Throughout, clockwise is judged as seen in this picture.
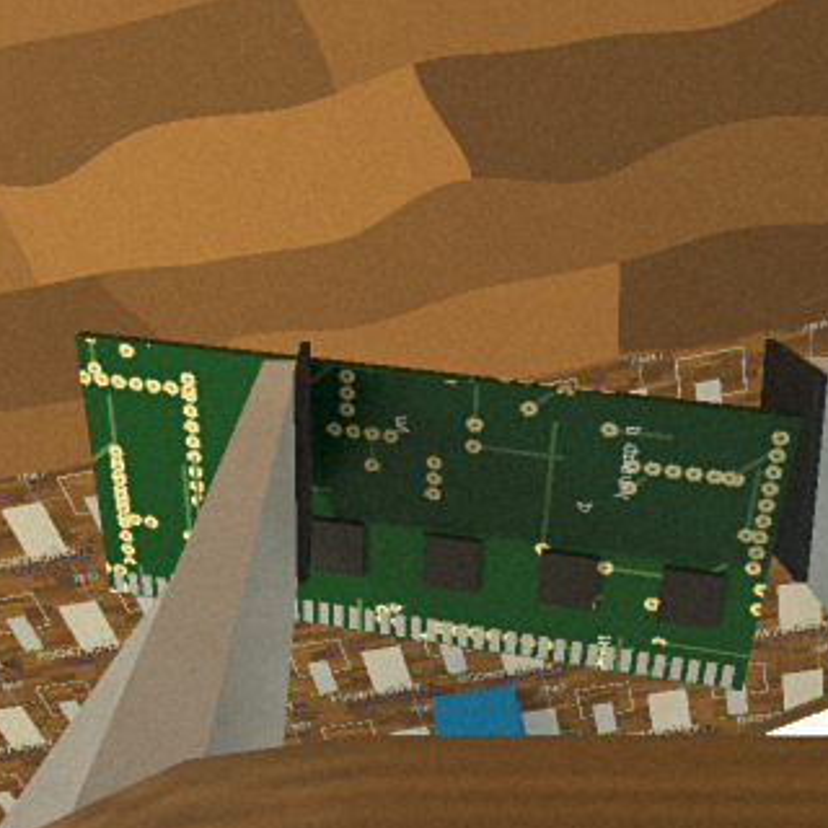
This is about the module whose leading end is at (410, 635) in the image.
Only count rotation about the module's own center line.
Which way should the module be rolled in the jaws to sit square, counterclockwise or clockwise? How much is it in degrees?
counterclockwise, 13.2 degrees
